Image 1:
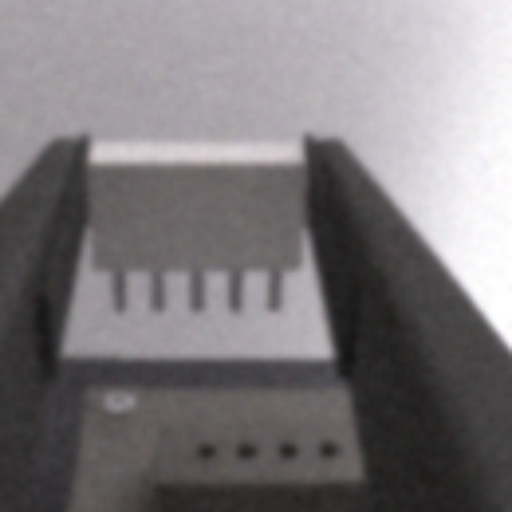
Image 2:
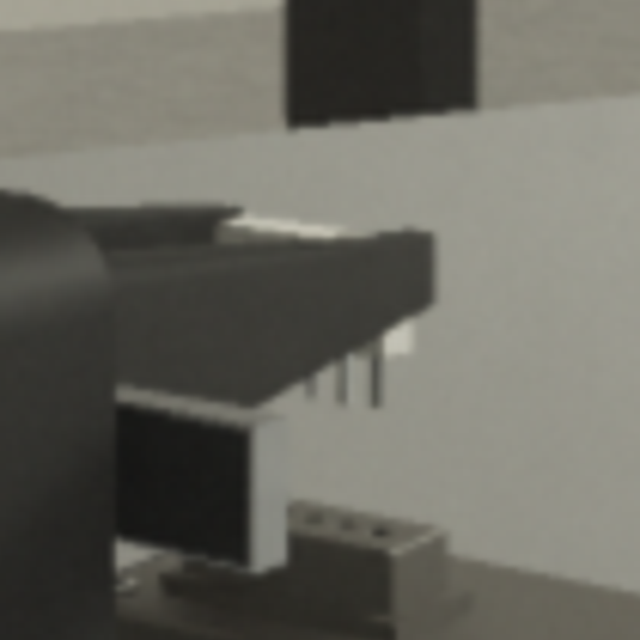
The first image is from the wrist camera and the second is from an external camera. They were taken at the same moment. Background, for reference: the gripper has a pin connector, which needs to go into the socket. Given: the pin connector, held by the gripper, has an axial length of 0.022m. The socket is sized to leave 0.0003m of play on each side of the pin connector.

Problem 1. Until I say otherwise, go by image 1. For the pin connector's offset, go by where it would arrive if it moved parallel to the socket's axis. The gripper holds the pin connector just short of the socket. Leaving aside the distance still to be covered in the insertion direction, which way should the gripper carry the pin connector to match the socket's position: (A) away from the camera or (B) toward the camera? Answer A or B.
B
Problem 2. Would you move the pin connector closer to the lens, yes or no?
Yes
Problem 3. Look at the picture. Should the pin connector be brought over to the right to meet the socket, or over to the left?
right
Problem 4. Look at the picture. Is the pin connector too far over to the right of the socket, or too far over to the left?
left
